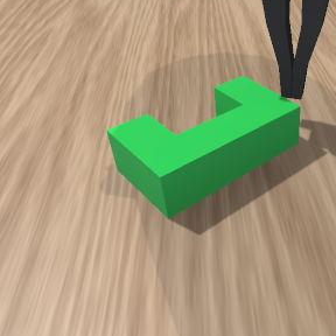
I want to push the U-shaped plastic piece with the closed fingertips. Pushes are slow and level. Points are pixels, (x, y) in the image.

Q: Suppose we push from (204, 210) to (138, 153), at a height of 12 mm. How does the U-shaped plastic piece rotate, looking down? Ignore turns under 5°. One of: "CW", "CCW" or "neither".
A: CW
